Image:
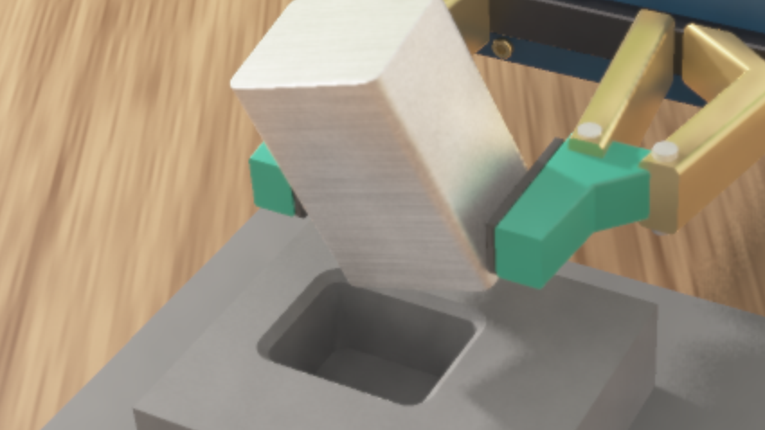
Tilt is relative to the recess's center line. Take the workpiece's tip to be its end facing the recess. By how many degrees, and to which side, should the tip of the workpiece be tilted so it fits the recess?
21° to the left
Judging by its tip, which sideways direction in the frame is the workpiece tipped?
Right
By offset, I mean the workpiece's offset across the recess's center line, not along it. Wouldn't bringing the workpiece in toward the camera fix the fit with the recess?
Yes
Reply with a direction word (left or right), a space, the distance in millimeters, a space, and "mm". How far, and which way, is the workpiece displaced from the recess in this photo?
right 15.4 mm
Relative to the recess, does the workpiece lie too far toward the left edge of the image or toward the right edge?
It lies too far toward the right edge.
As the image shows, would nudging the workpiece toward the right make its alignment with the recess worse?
Yes
